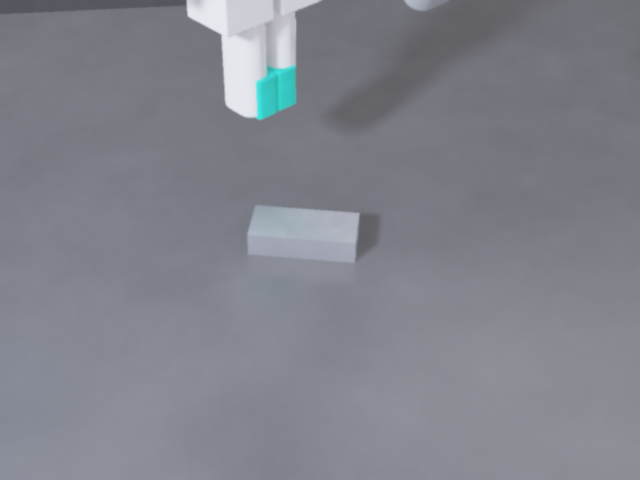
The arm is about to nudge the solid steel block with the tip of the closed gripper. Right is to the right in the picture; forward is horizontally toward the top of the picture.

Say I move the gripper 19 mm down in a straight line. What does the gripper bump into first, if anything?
Nothing
